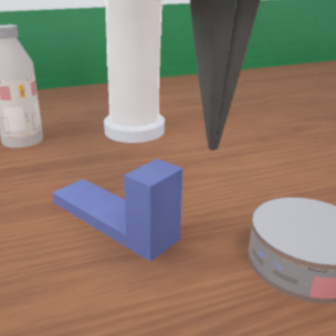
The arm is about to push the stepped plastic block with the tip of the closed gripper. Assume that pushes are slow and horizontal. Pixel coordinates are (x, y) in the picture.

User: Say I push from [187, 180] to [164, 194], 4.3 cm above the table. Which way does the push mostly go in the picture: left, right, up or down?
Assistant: left

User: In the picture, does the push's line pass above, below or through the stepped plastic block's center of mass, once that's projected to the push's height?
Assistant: Below it

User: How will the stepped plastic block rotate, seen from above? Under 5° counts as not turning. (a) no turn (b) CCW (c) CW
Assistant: c
